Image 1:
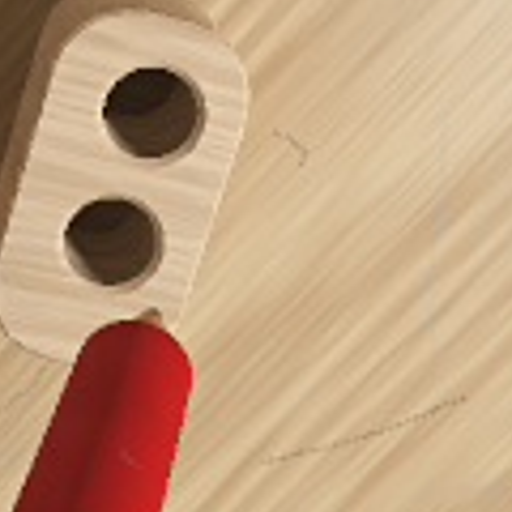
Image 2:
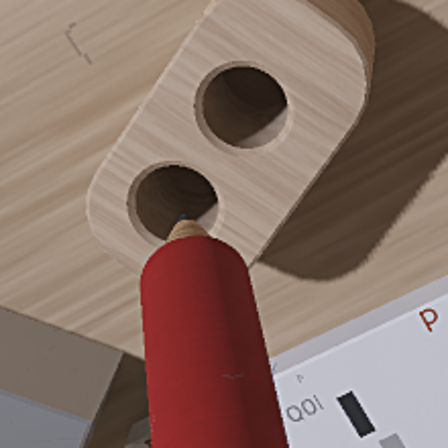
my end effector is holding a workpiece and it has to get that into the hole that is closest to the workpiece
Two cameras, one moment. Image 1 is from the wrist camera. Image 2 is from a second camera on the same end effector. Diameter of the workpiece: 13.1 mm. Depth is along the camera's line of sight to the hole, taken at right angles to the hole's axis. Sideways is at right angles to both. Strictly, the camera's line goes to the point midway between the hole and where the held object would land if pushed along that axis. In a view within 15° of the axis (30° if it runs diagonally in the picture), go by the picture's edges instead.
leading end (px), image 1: (154, 313)
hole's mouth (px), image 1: (110, 244)
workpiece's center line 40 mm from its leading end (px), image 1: (106, 456)
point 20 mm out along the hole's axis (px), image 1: (122, 293)
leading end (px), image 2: (185, 217)
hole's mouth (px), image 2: (244, 109)
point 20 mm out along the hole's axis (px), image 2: (228, 148)
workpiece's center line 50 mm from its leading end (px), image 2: (216, 424)
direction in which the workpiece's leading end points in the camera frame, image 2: [-0.24, -0.45, 0.86]
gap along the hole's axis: 38.9 mm
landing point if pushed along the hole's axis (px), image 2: (223, 131)
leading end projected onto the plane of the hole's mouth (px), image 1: (124, 215)
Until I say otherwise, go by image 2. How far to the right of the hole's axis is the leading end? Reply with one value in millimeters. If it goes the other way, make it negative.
-1.6
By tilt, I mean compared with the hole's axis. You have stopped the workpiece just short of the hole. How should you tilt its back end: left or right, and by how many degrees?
Left, 13°
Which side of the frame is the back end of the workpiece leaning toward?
Right
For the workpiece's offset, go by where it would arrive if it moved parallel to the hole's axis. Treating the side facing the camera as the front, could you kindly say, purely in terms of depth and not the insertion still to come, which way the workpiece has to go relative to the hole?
Toward the front
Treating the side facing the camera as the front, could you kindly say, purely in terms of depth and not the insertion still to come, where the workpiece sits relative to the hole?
Behind it
